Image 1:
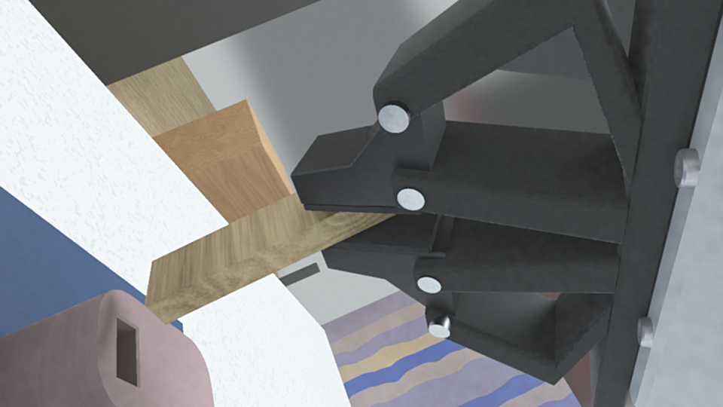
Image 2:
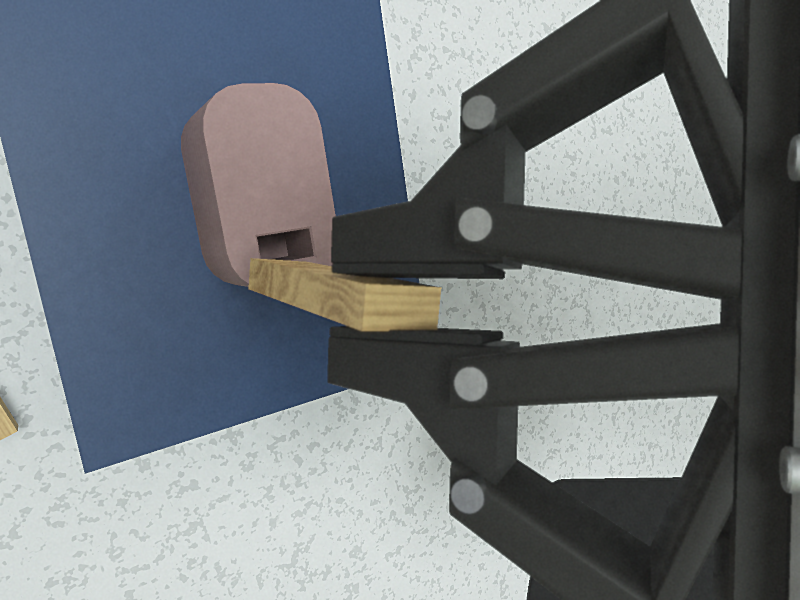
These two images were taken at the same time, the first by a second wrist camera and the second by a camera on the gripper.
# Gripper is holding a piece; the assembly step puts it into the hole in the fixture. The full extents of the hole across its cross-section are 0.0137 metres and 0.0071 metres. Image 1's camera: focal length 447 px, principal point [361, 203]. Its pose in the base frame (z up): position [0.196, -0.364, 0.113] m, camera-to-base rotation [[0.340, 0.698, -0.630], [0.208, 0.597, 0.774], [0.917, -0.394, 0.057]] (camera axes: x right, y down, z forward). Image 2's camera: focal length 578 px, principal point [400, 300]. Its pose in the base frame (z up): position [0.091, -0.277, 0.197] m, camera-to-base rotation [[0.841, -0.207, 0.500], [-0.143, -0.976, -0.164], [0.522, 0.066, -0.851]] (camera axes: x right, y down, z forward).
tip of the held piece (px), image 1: [158, 291]
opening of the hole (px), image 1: [128, 350]
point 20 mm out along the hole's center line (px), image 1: [217, 311]
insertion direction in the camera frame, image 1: [-0.92, 0.39, -0.06]
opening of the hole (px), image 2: [286, 246]
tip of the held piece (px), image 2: [278, 275]
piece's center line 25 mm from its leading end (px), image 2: [325, 287]
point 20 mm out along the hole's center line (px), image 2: [319, 245]
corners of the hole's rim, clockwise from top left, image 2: [257, 236], [309, 228], [314, 256], [262, 265]
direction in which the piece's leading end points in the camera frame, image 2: [-0.53, -0.13, 0.84]
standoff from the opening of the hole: 10 mm
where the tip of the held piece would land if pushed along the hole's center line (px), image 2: [263, 273]
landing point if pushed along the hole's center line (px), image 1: [112, 311]

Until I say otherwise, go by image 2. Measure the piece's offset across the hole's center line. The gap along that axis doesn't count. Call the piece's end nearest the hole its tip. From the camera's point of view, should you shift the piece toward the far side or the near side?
The far side

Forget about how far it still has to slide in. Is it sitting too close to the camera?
Yes

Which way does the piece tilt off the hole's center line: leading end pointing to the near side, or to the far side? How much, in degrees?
near side, 1°

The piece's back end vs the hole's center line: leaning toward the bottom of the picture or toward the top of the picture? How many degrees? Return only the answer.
down, 4°

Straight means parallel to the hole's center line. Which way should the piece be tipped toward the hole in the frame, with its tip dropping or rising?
dropping

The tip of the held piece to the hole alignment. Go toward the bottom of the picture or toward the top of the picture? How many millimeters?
up, 7 mm

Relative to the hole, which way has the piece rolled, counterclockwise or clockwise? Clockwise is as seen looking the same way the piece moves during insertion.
clockwise

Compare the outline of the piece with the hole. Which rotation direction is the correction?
Counterclockwise
